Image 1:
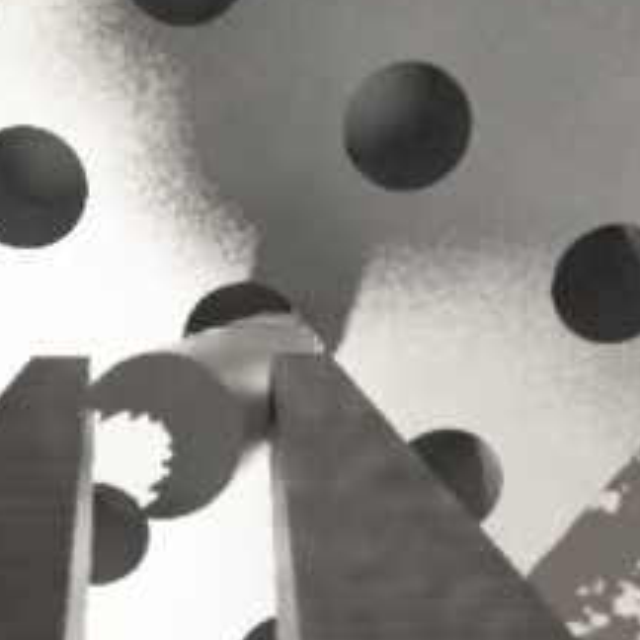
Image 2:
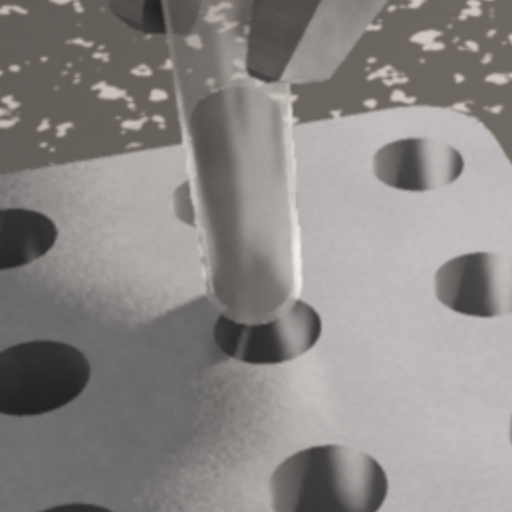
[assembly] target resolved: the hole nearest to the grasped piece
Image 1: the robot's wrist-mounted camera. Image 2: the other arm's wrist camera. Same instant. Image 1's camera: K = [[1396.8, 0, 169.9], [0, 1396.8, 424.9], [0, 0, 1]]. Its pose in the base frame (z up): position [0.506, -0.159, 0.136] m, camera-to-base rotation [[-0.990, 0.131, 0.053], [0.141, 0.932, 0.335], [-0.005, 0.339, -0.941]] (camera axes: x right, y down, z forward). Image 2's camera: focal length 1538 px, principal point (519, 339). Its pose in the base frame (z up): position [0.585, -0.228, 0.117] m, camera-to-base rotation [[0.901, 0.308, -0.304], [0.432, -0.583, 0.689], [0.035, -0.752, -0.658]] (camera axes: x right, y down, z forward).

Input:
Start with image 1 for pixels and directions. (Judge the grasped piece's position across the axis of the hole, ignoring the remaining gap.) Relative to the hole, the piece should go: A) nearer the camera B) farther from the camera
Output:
A
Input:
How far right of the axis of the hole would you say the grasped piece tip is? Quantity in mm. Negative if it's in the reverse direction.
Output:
2.7
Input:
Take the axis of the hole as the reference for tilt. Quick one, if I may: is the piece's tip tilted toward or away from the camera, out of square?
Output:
Away
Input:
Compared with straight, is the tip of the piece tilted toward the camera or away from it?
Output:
The tip is tilted 14.5° away from the camera.
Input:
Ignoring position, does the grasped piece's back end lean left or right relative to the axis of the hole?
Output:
left
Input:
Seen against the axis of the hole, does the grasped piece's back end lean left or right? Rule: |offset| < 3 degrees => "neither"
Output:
left
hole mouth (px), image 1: (242, 341)
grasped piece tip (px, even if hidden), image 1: (274, 366)
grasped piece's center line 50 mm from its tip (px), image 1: (164, 432)
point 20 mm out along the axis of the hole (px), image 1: (252, 406)
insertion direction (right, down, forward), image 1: [0.01, -0.34, 0.94]
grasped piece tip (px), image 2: (254, 288)
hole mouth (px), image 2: (267, 328)
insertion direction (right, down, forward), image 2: [-0.03, 0.75, 0.66]
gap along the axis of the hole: 3.4 mm
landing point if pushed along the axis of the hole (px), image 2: (256, 311)
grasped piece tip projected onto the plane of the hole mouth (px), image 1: (272, 356)
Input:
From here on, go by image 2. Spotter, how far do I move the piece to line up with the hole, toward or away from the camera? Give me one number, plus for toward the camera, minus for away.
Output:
+3.2 mm
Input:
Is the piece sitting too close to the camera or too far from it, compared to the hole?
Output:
Too far
